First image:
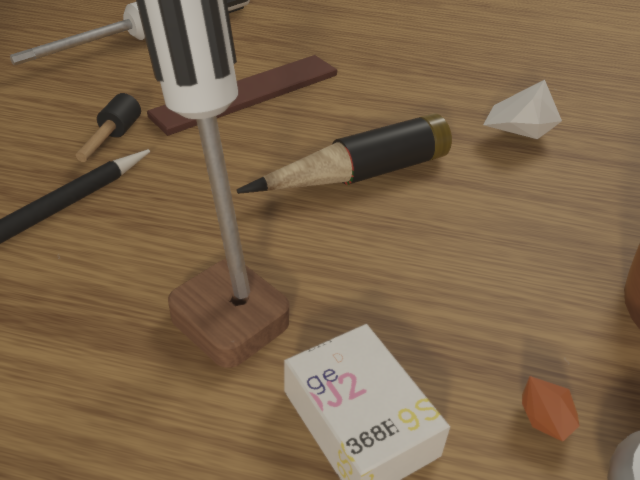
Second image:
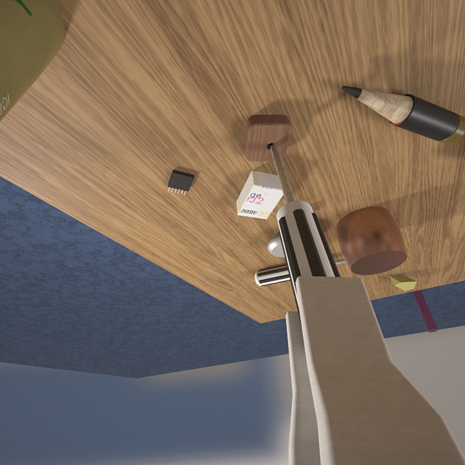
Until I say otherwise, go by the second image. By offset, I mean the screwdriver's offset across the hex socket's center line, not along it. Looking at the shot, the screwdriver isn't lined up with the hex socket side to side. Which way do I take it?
Left
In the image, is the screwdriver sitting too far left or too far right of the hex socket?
Right
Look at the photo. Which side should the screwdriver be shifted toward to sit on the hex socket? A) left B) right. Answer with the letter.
A
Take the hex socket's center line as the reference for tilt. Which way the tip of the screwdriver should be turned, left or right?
It should be turned to the right.
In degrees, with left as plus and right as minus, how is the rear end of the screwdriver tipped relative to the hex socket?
-2.9°
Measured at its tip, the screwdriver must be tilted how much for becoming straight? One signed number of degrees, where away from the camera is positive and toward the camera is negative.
-9.2°
